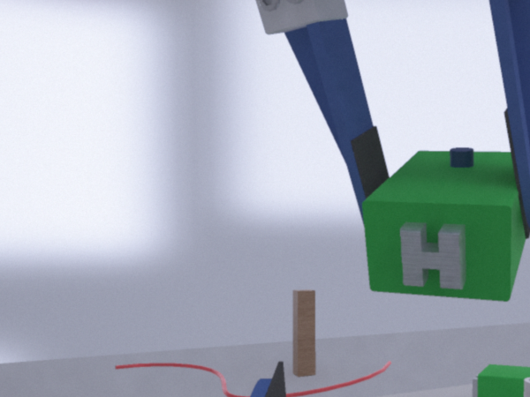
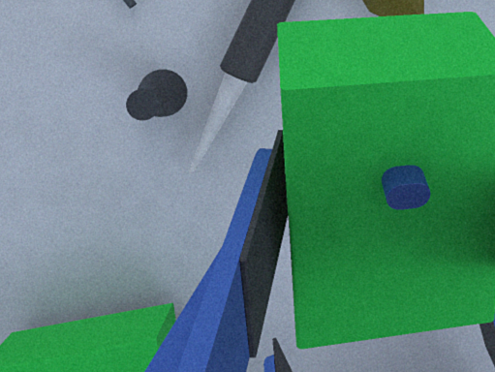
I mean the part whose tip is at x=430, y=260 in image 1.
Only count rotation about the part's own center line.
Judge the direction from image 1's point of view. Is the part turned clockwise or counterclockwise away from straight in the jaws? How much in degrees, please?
10 degrees clockwise

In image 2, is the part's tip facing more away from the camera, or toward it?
Away

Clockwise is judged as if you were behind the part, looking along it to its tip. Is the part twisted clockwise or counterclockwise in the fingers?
Counterclockwise
